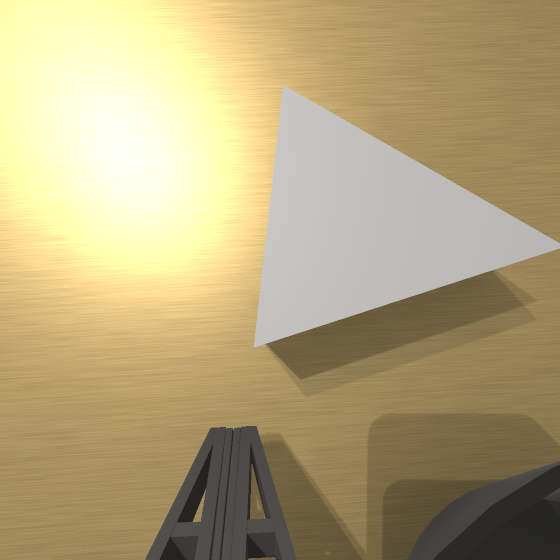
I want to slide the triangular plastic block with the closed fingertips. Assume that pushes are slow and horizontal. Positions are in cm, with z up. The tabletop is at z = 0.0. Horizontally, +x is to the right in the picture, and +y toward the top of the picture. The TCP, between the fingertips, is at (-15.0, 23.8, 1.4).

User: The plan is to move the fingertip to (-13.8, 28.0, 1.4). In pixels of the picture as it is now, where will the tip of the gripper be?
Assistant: (279, 280)

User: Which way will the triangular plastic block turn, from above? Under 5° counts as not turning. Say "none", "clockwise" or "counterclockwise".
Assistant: clockwise

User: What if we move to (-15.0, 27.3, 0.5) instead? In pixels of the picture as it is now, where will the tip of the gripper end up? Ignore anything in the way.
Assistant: (236, 307)

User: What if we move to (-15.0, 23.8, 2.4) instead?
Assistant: (230, 452)
